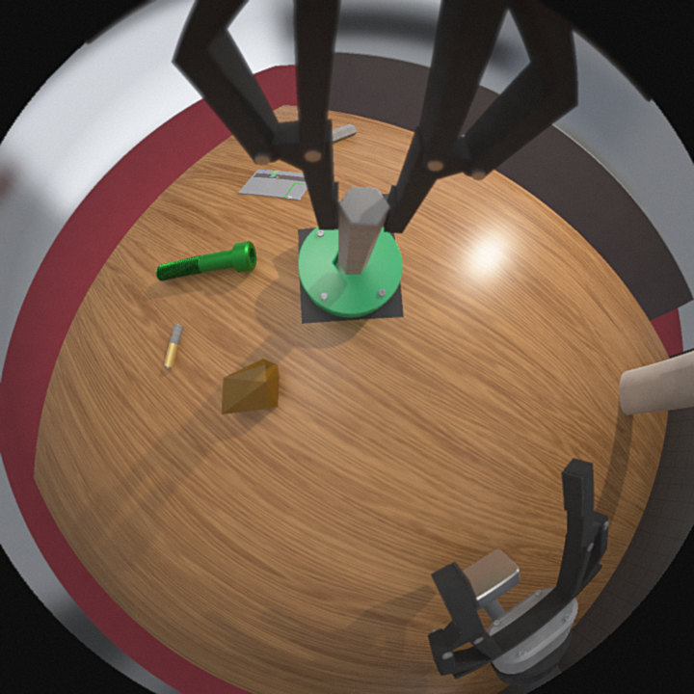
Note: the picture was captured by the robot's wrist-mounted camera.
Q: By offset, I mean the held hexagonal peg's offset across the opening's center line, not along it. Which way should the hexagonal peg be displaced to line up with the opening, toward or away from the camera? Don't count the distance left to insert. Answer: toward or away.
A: away
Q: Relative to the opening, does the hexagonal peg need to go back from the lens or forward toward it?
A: Back from the lens, 3.5 mm.
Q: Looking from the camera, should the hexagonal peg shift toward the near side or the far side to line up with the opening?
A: Far side
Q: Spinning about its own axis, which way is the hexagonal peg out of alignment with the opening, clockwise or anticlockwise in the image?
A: It's out clockwise.
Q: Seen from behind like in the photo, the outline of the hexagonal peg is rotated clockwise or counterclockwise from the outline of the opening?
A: clockwise
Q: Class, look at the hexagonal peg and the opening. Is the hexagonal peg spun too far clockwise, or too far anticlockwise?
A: clockwise
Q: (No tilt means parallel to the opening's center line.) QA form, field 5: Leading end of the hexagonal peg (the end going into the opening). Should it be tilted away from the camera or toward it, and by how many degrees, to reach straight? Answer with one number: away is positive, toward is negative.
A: -2°
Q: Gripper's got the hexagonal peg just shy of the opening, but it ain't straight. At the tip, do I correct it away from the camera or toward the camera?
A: Toward
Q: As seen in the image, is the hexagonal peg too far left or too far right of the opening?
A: Too far right
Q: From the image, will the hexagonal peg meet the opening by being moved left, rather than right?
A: Yes
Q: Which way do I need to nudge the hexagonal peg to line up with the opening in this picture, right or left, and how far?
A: Left, 4.8 mm
